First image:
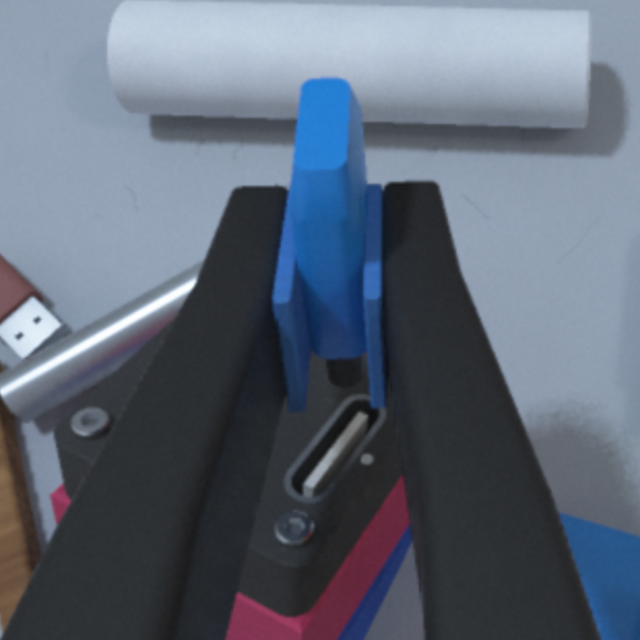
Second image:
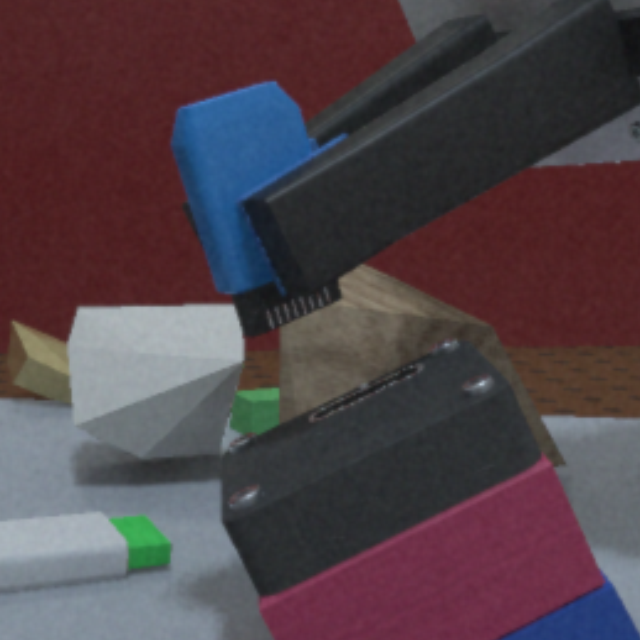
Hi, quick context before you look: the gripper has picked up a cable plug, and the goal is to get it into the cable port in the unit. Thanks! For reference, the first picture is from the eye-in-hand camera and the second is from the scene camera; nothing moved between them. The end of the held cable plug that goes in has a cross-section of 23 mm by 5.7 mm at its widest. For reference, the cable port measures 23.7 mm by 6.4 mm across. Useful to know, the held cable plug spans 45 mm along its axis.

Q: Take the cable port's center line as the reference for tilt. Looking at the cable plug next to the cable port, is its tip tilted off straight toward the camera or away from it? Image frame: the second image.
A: Its tip is tilted off away from the camera.
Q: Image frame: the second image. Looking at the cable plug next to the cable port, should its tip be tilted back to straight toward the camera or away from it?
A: Its tip should be tilted back toward the camera.
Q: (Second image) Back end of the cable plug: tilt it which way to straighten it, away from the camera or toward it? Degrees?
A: Away from the camera, 4°
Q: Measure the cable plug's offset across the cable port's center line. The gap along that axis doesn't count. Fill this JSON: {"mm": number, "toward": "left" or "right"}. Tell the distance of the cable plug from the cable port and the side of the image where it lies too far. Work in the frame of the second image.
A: {"mm": 6.5, "toward": "left"}
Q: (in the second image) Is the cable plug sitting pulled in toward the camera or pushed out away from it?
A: Pulled in toward the camera, 3.3 mm.
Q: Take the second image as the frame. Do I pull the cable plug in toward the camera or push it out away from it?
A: Push it out away from the camera, 3.3 mm.
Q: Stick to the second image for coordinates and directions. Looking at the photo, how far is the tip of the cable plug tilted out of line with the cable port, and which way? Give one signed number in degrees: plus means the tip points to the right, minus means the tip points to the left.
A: -8°
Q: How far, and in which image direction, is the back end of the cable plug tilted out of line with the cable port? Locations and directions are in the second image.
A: 8° to the right
